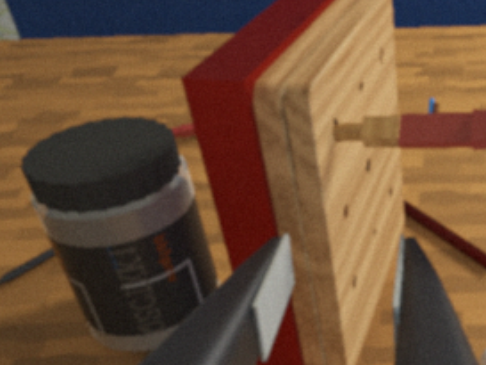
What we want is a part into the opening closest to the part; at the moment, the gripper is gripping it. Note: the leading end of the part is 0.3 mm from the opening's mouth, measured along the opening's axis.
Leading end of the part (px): (335, 132)
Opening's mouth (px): (335, 127)
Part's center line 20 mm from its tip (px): (404, 131)
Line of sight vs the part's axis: 72°
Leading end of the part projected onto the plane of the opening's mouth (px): (334, 132)
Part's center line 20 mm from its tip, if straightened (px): (404, 136)
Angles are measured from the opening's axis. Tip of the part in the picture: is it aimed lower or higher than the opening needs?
lower
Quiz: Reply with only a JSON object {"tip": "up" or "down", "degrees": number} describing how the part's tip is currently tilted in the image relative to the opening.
{"tip": "down", "degrees": 4}
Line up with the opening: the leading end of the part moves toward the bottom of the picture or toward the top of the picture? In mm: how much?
1.5 mm up
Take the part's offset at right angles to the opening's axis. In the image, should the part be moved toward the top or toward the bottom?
Top
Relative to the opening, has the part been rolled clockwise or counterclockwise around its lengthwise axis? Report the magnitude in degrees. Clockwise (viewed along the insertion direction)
Unclear from this view: probably between 16° counterclockwise and 61° counterclockwise. I'd look again from closer, or from another side.
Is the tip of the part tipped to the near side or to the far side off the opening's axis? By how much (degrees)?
1° to the far side
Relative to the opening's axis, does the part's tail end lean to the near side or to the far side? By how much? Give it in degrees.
1° to the near side
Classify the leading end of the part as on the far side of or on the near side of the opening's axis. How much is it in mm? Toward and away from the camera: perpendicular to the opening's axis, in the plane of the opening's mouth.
1.4 mm to the near side
